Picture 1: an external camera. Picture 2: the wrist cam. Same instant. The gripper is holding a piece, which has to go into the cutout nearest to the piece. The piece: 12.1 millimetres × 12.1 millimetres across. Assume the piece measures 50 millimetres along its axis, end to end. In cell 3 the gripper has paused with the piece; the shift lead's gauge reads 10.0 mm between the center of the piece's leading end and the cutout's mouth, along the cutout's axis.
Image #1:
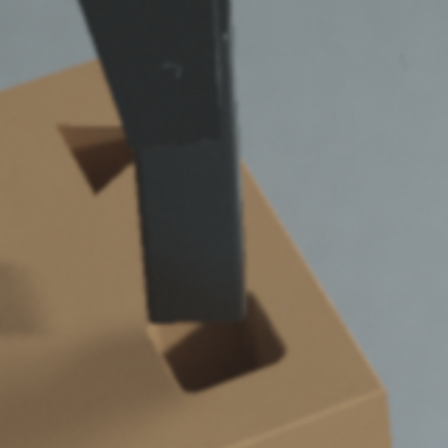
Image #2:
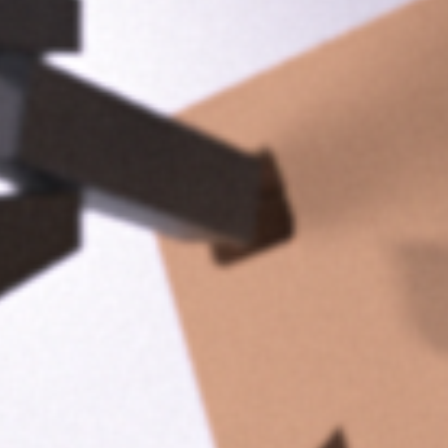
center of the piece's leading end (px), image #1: (197, 285)
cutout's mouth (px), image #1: (216, 340)
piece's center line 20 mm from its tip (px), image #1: (189, 177)
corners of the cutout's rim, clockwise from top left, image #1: (146, 324), (247, 287), (288, 356), (184, 395)
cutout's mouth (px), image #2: (244, 208)
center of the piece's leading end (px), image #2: (220, 199)
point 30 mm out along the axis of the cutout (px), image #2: (131, 193)
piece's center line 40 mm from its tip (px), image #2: (36, 128)
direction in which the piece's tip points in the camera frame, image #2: [0.58, 0.23, 0.78]
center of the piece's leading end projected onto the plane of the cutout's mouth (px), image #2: (254, 204)
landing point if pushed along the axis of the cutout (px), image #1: (204, 344)
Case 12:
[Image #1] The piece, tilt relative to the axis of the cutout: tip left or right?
left
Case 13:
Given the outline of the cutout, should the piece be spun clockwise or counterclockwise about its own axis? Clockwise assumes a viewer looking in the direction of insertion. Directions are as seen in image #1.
counterclockwise
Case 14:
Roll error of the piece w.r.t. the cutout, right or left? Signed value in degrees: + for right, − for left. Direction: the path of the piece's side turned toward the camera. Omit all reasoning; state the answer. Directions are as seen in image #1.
-22
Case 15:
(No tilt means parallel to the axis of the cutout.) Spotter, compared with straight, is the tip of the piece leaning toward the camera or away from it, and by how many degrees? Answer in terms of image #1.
Away from the camera, 8°
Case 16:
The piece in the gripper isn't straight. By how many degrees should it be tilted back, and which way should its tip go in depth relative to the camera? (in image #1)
8°, tip toward the camera
